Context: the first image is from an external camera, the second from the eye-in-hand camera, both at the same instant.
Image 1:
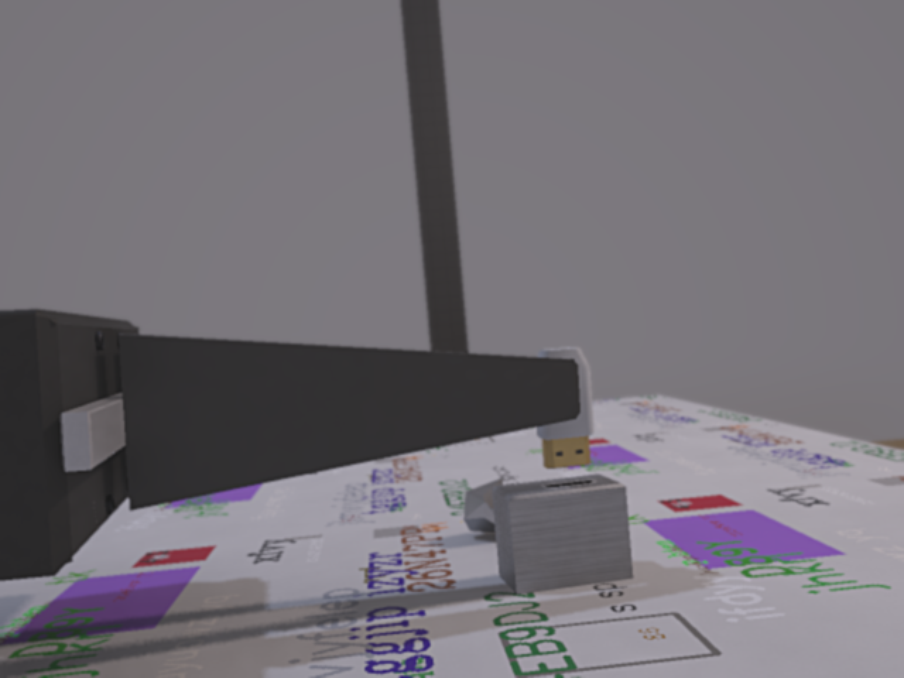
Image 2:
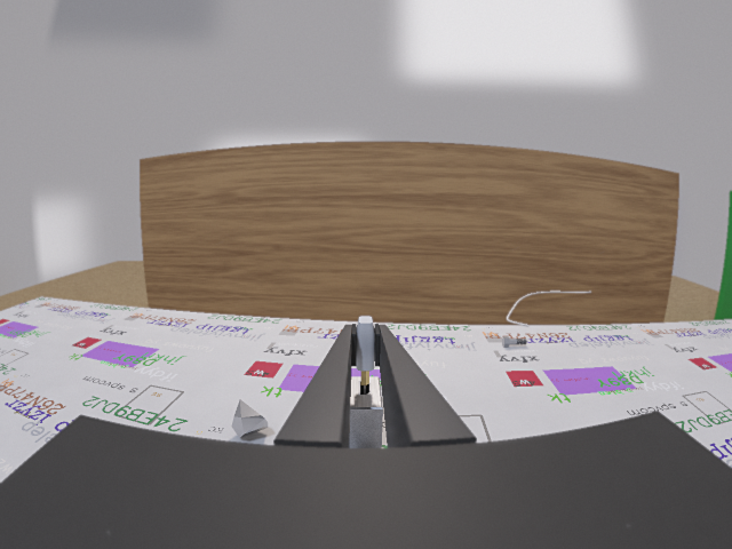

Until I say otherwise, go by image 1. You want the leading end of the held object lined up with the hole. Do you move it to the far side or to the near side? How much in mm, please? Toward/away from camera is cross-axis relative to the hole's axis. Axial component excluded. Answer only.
0.0 mm
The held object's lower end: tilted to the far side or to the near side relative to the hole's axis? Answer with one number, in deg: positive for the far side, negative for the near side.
0
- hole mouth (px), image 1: [569, 484]
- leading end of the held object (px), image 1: [568, 466]
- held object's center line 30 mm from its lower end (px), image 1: [560, 366]
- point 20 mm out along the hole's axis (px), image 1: [564, 417]
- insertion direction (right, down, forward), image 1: [0.09, 1.00, 0.03]
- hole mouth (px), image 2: [364, 387]
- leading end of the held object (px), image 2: [364, 379]
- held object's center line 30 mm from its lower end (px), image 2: [365, 328]
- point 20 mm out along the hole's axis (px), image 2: [365, 355]
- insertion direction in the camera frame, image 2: [-0.01, 0.98, 0.20]
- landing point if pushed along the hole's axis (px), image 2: [364, 388]
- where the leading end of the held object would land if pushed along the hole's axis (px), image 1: [569, 484]
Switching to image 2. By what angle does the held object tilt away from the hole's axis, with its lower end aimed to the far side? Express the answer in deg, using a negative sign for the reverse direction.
0
